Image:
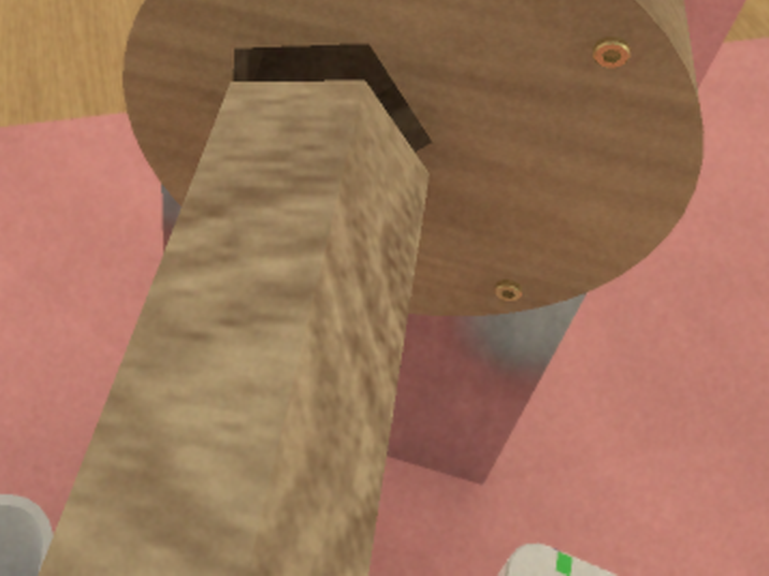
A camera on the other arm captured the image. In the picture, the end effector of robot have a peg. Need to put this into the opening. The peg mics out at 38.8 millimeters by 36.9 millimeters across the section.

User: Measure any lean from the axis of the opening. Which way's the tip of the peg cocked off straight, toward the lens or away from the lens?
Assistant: Toward

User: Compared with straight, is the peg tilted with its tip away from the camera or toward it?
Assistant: It's tilted with its tip toward the camera.
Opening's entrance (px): x=319, y=116
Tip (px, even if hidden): x=317, y=142
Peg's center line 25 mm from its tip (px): x=286, y=255
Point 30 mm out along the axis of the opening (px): x=281, y=244

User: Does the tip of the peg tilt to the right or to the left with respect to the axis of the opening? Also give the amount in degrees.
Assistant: 1 degree left
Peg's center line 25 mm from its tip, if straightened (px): x=285, y=251
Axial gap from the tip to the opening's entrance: 0.45 cm
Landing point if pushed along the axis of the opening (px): x=322, y=125

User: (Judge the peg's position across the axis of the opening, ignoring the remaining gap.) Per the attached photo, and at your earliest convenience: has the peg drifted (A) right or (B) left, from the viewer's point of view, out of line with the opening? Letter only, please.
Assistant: A

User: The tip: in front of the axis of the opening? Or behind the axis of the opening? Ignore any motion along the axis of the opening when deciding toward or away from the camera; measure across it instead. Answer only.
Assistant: Behind
